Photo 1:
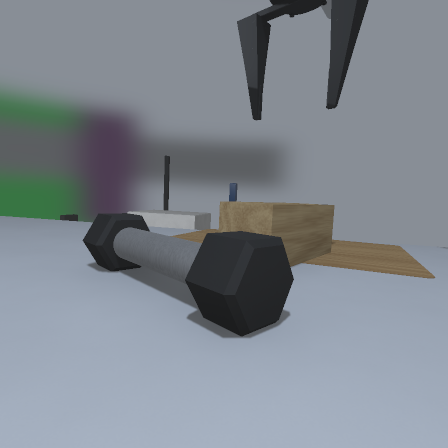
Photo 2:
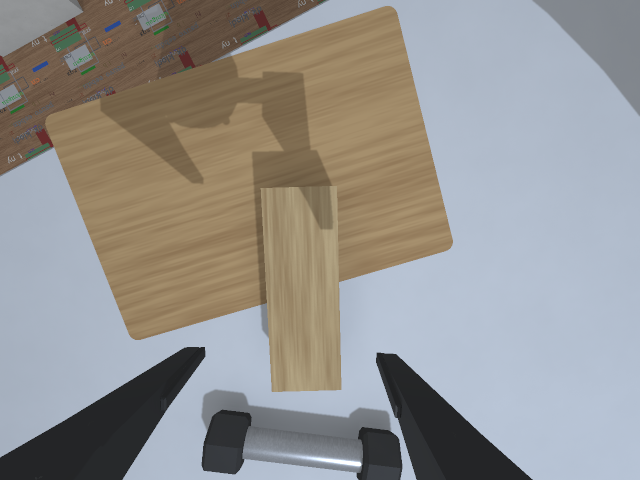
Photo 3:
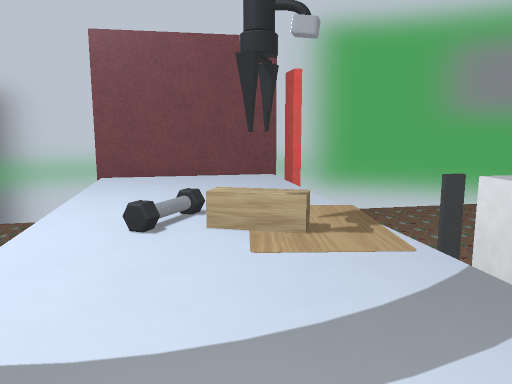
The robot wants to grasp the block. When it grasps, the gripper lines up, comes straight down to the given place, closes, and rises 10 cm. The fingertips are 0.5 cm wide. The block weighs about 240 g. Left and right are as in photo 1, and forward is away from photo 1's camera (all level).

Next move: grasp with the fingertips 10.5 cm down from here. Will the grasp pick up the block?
Yes
